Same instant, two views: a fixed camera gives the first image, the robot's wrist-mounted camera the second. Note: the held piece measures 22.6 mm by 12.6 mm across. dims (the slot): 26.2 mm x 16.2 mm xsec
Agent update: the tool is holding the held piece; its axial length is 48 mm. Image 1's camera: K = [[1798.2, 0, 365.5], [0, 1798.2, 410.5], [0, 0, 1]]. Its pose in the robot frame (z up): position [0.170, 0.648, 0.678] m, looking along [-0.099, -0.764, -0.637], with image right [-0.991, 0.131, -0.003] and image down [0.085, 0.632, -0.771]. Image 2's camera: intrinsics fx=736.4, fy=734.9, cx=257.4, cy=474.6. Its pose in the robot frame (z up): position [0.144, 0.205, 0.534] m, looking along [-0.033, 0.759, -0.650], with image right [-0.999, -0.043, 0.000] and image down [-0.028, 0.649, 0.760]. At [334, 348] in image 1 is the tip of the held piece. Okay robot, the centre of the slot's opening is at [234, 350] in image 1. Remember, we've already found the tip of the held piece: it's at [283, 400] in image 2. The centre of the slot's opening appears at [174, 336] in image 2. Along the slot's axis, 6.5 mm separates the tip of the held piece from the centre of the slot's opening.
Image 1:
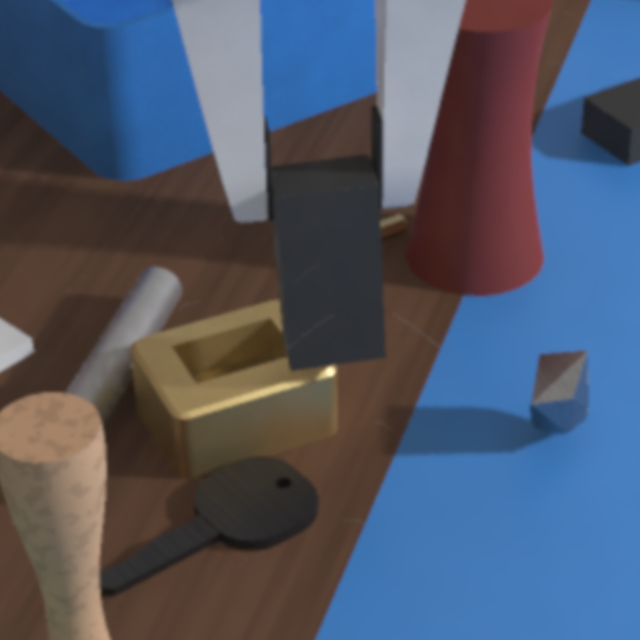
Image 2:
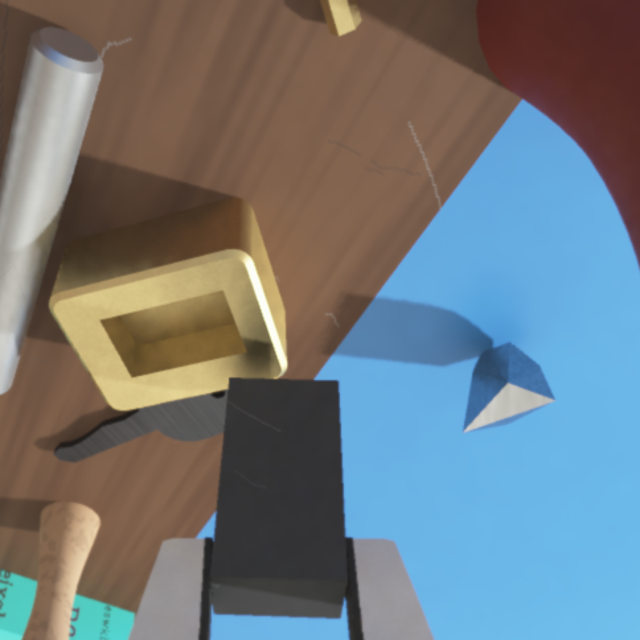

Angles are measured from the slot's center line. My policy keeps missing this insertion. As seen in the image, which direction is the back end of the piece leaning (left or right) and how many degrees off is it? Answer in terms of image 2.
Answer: Left, 2.3 degrees
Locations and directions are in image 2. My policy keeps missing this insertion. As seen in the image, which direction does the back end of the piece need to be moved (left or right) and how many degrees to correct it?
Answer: Right, 2.3 degrees
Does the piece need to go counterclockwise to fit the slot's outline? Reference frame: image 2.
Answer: Yes
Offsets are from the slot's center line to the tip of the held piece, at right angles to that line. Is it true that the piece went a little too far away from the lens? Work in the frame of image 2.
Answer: Yes
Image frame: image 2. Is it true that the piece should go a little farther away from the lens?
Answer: No
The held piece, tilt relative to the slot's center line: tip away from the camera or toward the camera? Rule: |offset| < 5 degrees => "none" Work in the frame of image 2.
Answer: none
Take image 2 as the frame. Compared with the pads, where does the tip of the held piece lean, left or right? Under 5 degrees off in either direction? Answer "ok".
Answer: ok
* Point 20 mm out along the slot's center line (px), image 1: [230, 282]
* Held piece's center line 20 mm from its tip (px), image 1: [329, 280]
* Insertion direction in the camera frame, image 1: [0.00, 0.77, 0.64]
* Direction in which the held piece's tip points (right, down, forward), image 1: [0.04, 0.76, 0.65]
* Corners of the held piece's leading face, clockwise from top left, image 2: [229, 377], [338, 380], [334, 422], [230, 419]
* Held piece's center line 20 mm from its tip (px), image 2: [281, 472]
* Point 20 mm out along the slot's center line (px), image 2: [166, 404]
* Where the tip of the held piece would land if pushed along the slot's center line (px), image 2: [282, 379]
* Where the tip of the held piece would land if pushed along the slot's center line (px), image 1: [334, 370]
